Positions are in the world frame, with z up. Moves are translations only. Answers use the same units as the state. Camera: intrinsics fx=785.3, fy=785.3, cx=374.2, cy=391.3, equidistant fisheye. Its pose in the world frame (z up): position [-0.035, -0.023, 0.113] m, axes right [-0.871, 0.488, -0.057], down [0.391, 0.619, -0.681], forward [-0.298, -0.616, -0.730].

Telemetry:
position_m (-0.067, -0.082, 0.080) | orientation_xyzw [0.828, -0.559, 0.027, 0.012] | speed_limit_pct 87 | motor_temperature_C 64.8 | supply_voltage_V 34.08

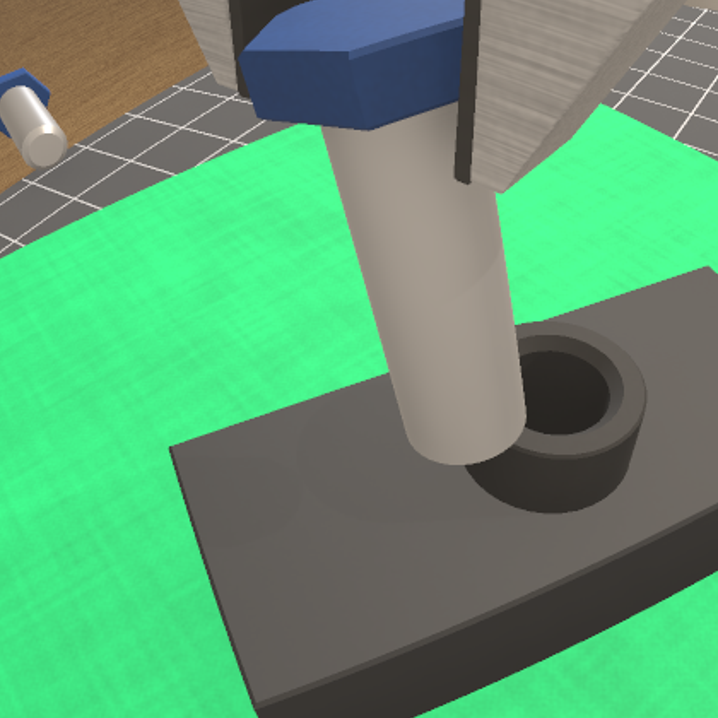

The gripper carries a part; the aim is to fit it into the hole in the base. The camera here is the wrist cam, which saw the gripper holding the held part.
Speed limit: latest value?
87%
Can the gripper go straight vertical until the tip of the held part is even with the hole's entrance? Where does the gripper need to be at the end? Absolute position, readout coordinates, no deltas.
(-0.067, -0.082, 0.079)
